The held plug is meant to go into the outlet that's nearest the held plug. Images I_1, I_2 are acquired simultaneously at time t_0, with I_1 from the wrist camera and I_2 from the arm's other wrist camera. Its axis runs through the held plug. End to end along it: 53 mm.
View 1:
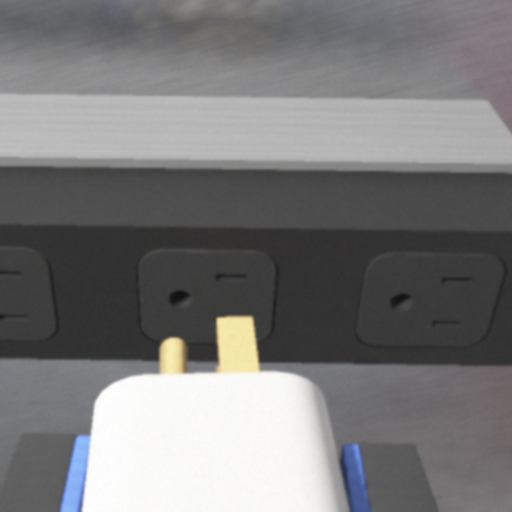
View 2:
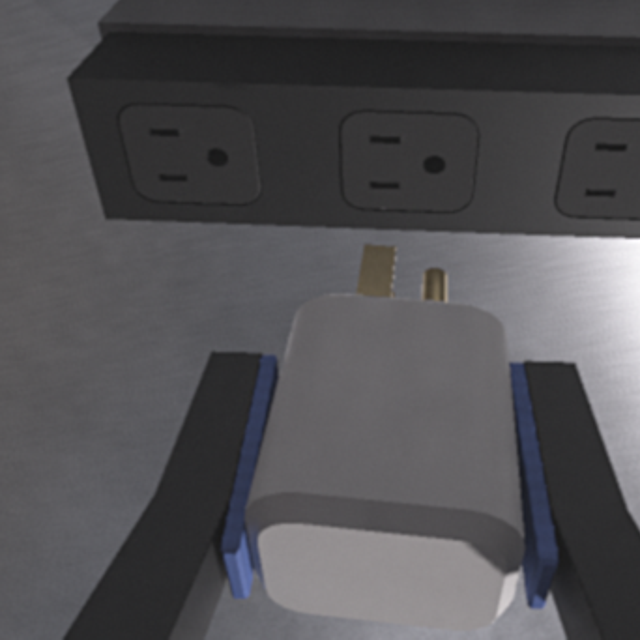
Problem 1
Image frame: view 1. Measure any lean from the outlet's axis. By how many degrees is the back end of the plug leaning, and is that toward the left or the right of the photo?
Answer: 3°, toward the right.
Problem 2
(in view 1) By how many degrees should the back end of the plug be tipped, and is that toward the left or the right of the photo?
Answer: 3°, toward the left.
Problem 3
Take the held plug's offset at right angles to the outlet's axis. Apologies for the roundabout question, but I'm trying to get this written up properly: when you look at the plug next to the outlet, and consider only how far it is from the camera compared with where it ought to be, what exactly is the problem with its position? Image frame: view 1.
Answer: It's too close to the camera
